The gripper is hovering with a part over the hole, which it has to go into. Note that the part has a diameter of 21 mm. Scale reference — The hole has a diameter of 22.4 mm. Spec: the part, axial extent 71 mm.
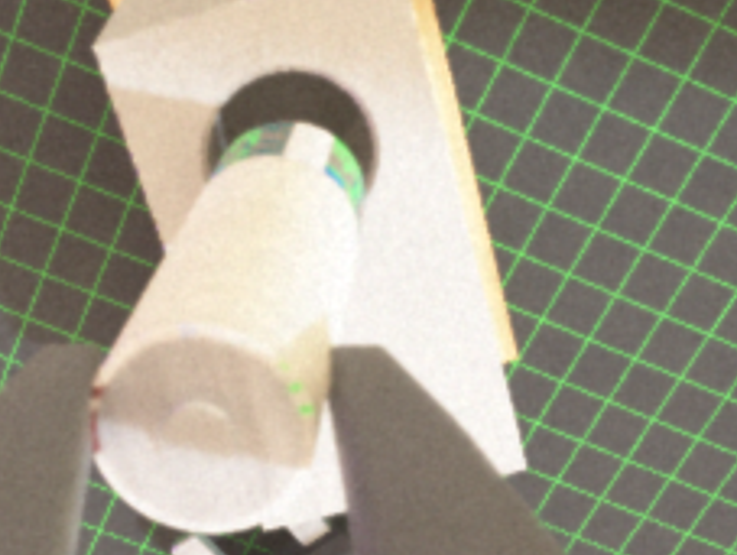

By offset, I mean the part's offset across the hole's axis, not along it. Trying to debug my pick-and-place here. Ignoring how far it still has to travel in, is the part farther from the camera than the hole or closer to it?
Farther

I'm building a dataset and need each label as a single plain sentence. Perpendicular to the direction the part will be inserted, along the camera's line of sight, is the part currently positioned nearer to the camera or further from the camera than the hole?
It is positioned further from the camera.

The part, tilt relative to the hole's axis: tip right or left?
right

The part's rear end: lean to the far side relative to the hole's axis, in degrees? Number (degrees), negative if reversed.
-1

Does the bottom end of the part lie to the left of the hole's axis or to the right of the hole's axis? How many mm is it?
left, 0.1 mm
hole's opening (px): (290, 154)
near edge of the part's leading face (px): (290, 121)
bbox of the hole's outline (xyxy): [207, 72, 372, 232]
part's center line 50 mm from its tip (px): (233, 344)
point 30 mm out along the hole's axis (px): (288, 233)
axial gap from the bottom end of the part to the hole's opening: 1.2 mm
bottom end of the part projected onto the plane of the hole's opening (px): (288, 194)
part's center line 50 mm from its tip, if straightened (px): (283, 356)
